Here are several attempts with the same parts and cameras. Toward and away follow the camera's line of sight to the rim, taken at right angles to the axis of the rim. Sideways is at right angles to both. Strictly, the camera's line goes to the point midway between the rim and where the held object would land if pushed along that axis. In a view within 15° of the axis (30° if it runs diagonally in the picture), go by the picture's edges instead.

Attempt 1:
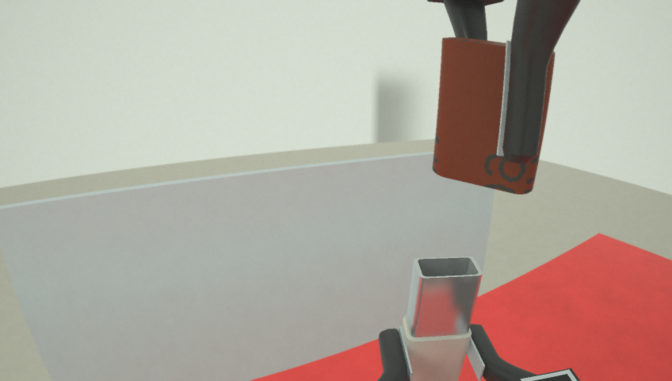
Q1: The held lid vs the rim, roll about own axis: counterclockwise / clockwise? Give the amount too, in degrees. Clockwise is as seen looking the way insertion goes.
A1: Clockwise, 31.0 degrees
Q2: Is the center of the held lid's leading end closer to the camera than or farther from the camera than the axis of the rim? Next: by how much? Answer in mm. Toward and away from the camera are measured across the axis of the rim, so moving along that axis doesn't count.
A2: Closer, 3.3 mm
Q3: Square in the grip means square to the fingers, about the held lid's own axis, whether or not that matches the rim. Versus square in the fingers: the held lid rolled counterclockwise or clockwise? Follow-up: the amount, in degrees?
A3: Clockwise, 31.0 degrees
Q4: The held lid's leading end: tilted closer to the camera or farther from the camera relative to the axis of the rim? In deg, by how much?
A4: Farther, 4.7 degrees
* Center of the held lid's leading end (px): [484, 173]
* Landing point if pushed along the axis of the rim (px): [467, 276]

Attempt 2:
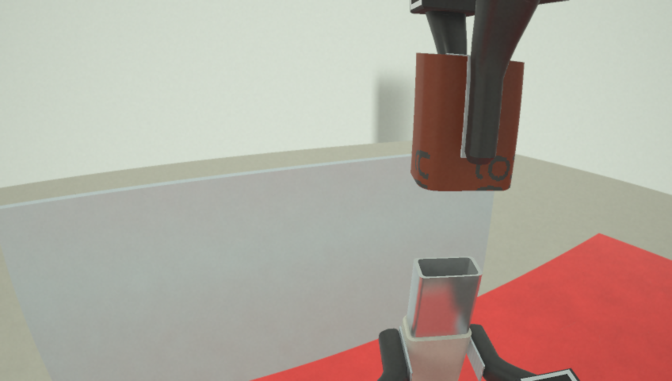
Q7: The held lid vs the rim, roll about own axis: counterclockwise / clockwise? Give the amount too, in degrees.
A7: 0.0 degrees
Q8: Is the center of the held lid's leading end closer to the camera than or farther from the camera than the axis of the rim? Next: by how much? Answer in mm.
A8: 0.0 mm
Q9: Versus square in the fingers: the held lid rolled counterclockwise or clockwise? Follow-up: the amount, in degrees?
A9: 0.0 degrees
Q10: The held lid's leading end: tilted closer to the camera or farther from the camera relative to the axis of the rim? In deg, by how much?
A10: 0.0 degrees
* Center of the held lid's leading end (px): [460, 179]
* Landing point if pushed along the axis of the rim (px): [447, 266]

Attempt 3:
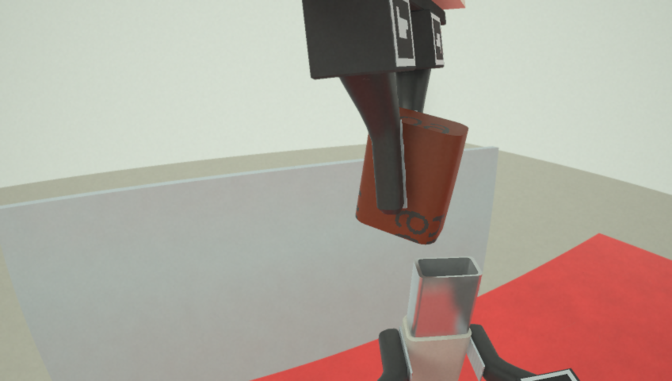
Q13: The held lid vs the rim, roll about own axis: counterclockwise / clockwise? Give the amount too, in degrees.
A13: Clockwise, 28.4 degrees
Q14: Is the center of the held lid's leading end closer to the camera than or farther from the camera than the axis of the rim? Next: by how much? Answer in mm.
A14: Farther, 6.8 mm
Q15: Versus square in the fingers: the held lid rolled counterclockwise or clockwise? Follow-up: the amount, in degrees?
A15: Clockwise, 3.8 degrees
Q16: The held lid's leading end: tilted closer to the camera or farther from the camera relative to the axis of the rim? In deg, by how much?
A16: Farther, 2.4 degrees
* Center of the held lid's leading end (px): [399, 221]
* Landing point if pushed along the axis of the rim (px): [397, 248]

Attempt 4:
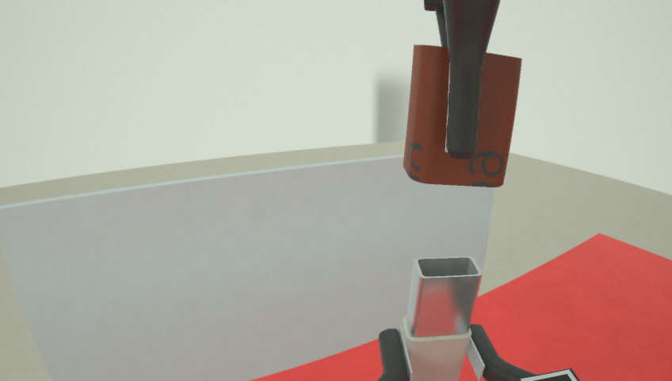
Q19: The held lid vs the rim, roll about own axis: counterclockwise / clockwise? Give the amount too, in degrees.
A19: Clockwise, 0.4 degrees
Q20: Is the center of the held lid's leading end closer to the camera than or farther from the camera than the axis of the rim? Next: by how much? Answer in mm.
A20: Closer, 0.8 mm
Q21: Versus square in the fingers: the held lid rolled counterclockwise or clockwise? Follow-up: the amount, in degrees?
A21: Counterclockwise, 12.6 degrees
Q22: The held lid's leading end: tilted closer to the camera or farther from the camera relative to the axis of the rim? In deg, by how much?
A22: Closer, 1.1 degrees
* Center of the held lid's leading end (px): [452, 174]
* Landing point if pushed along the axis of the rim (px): [440, 267]

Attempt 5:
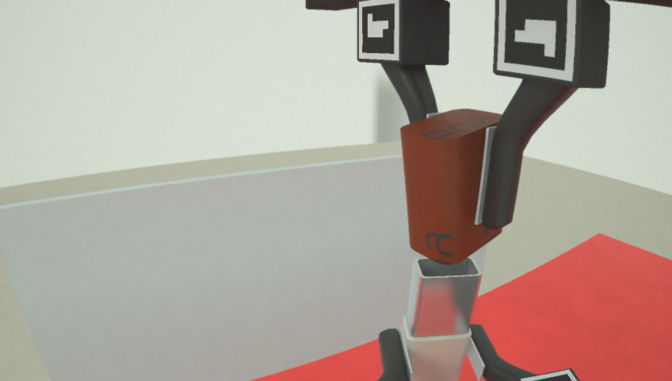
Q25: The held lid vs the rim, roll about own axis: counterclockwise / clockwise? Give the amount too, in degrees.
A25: Counterclockwise, 33.1 degrees
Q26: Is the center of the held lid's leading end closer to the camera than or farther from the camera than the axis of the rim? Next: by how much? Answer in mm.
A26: Closer, 2.5 mm
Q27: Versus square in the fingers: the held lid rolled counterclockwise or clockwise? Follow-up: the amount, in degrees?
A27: Clockwise, 0.5 degrees
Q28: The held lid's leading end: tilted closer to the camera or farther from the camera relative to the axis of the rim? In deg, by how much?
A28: Farther, 5.7 degrees
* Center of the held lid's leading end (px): [457, 236]
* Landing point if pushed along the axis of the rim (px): [451, 272]

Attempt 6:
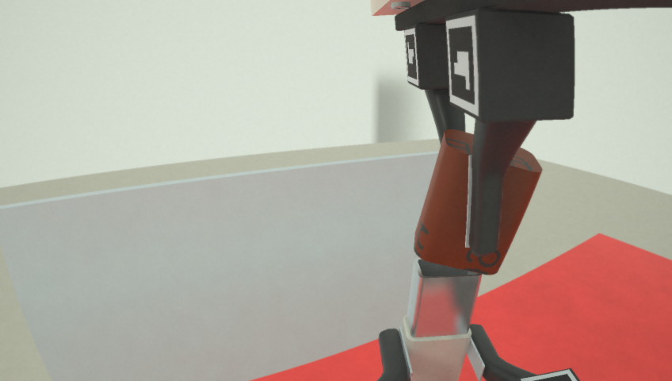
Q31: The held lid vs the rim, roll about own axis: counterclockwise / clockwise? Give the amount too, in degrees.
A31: Clockwise, 12.1 degrees
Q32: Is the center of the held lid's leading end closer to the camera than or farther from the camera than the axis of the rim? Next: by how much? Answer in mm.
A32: Farther, 0.6 mm
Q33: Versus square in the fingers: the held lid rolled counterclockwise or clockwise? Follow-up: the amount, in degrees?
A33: Clockwise, 11.5 degrees
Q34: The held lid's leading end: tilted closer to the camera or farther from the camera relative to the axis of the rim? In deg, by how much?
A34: Farther, 4.6 degrees
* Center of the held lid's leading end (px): [456, 250]
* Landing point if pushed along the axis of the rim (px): [453, 266]

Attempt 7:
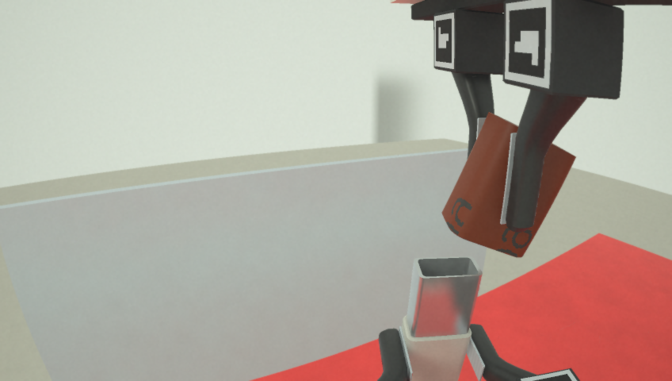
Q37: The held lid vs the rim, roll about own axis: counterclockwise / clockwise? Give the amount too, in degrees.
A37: Clockwise, 2.5 degrees
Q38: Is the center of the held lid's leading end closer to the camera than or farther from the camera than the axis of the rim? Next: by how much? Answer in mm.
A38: Farther, 3.7 mm
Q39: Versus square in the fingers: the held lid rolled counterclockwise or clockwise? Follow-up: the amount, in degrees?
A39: Clockwise, 7.4 degrees
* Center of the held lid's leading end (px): [482, 234]
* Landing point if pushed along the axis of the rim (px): [476, 264]

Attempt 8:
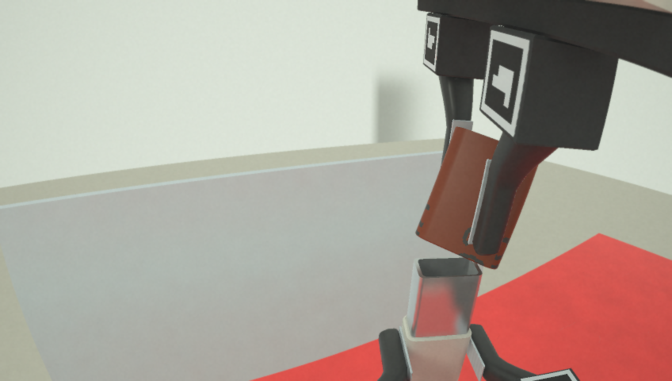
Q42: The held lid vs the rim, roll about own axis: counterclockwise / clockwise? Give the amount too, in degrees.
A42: Clockwise, 30.6 degrees
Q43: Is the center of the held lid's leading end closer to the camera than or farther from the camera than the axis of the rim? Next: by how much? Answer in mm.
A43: Farther, 0.7 mm
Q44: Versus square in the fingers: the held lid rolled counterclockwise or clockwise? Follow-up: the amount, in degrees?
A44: Clockwise, 35.5 degrees
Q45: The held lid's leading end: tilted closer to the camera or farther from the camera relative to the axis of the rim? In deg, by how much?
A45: Closer, 19.7 degrees
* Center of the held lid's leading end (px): [457, 249]
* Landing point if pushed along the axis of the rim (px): [454, 266]
